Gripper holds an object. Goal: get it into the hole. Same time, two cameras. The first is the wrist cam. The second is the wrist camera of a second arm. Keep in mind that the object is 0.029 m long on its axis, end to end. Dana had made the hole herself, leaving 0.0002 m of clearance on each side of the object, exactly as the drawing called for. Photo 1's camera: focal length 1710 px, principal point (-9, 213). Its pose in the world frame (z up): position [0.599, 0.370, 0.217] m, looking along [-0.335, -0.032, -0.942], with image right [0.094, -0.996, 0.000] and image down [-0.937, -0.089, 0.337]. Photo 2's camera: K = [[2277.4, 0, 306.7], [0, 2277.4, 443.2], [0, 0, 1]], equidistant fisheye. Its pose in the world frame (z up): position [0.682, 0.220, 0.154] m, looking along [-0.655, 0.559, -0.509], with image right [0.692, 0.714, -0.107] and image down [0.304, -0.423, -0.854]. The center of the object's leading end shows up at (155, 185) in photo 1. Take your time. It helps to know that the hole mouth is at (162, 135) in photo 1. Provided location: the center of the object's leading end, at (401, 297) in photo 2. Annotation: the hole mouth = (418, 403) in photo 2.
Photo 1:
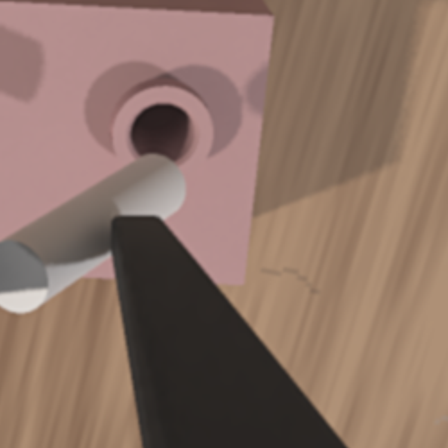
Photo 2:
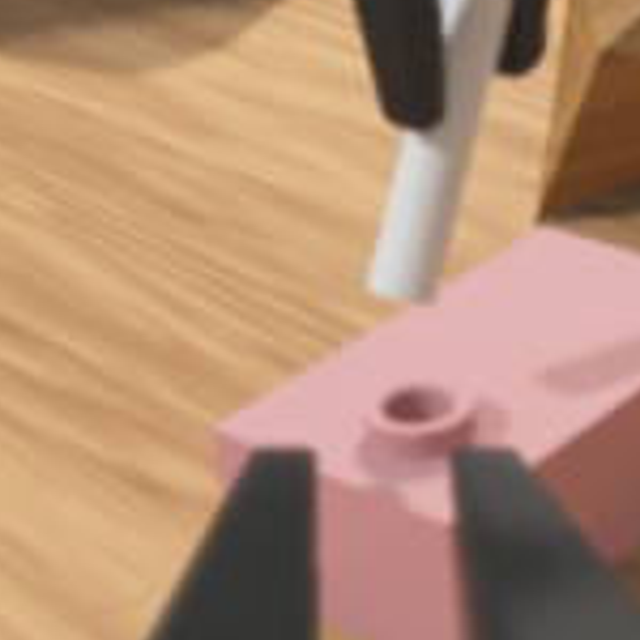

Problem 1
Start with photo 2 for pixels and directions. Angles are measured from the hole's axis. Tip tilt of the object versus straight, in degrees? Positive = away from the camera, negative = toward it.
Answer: -22.1°
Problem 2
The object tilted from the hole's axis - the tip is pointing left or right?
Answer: Left
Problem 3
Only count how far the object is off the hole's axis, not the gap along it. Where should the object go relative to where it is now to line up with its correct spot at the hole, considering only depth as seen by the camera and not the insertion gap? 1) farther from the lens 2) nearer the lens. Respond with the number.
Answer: 2
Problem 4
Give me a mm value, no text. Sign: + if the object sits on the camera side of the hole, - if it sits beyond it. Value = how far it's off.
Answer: -2.6
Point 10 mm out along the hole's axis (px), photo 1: (172, 165)
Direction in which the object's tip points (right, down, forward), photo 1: [0.49, -0.28, 0.83]
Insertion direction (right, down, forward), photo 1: [0.00, -0.34, 0.94]
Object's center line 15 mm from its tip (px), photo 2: (440, 139)
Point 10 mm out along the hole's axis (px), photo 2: (409, 309)
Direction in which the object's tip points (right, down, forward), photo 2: [-0.24, 0.96, 0.16]
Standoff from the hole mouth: 9.9 mm
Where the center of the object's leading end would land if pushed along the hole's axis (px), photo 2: (410, 390)
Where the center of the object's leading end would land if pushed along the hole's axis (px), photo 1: (147, 155)
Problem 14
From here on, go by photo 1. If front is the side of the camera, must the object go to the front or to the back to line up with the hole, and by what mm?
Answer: To the front, 1.6 mm.
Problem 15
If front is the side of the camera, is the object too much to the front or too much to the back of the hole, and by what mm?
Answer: Too much to the back, 1.6 mm.
